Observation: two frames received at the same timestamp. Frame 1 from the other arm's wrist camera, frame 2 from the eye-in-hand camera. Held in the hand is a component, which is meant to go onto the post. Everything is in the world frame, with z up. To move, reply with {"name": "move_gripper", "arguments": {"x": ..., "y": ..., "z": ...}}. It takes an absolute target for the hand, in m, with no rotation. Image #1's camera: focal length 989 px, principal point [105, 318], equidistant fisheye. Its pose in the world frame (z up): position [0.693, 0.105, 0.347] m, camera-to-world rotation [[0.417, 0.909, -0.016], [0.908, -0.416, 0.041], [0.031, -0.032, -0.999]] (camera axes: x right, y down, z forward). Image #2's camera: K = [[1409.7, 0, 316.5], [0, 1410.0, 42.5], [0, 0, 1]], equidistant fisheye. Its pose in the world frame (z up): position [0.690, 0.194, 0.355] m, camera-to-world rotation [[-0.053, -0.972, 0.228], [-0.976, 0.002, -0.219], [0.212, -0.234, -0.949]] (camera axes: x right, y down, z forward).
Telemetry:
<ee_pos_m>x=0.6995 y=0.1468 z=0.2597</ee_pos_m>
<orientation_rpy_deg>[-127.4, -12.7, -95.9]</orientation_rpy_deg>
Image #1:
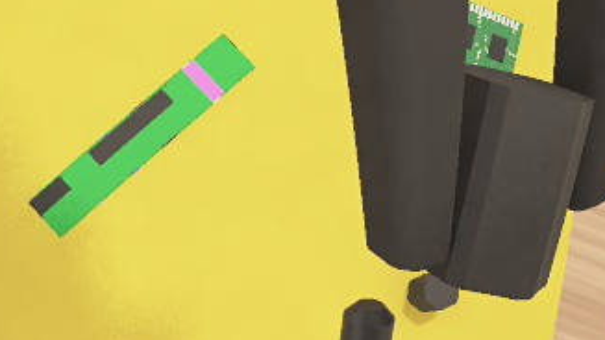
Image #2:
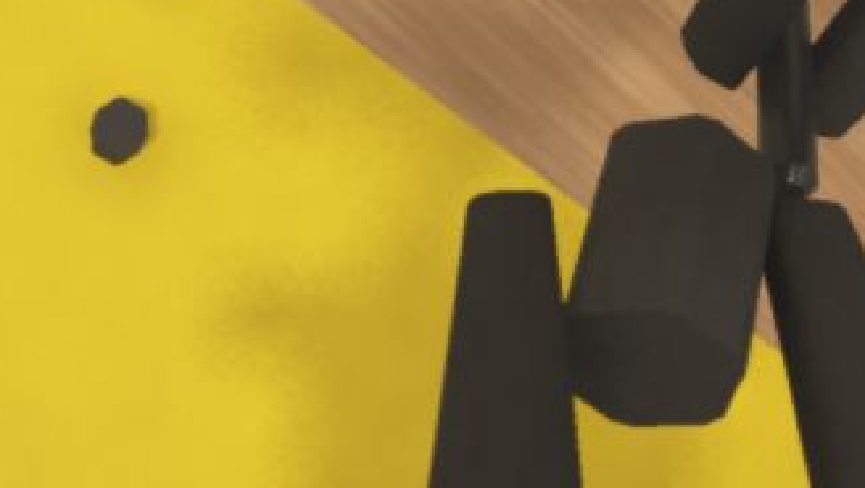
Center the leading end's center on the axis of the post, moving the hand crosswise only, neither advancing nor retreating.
{"name": "move_gripper", "arguments": {"x": 0.6950, "y": 0.1377, "z": 0.2590}}
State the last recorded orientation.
[-127.4, -12.7, -95.9]
